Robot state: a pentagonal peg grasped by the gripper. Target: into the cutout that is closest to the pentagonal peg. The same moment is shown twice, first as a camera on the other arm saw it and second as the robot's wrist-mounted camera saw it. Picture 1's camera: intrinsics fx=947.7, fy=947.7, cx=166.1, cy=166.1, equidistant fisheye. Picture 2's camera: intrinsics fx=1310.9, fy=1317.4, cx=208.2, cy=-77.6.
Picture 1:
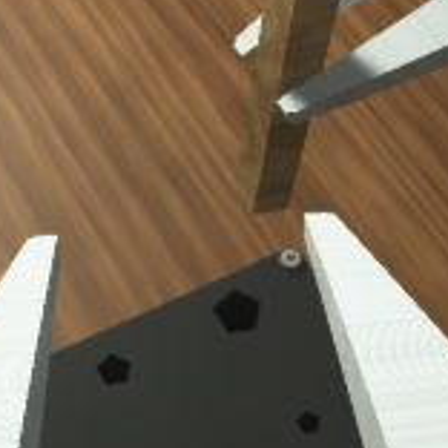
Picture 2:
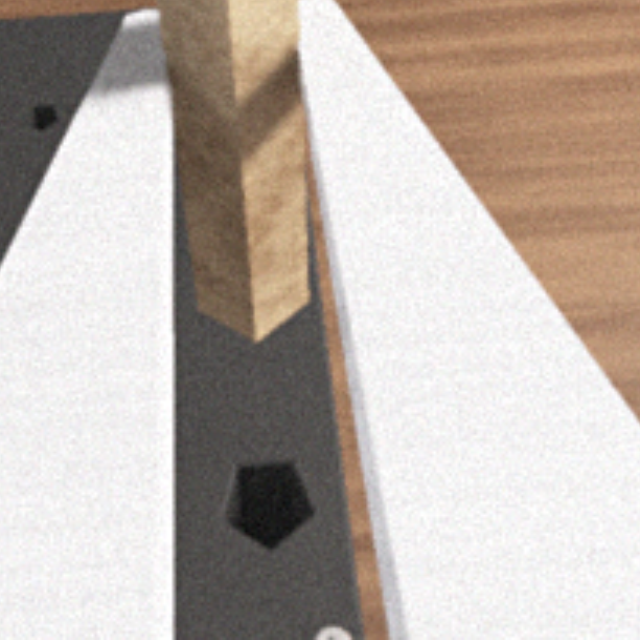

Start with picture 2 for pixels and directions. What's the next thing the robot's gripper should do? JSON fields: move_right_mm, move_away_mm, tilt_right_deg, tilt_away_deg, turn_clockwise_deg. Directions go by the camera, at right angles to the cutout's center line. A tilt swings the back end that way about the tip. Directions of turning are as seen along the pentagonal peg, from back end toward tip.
{"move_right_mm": -0.1, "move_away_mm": 0.1, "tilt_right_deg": 0, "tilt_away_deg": 0, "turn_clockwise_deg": 0}
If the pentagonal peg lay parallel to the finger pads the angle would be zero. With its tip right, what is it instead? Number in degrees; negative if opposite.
0.0
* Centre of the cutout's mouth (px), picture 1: [238, 312]
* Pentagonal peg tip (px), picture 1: [264, 191]
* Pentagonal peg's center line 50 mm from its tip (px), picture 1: [291, 62]
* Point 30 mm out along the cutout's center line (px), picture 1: [249, 265]
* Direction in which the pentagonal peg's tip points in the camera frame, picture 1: [-0.04, 0.59, 0.81]
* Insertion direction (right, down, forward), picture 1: [-0.03, 0.59, 0.81]
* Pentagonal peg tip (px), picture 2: [252, 289]
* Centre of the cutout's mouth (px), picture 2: [266, 501]
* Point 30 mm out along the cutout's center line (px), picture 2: [260, 418]
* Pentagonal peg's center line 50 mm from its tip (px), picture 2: [232, 48]
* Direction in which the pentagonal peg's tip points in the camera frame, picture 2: [0.07, 0.73, 0.68]
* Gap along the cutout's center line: 67 mm
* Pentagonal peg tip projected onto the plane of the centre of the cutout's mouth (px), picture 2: [266, 501]
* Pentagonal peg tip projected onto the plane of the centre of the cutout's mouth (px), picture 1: [239, 312]
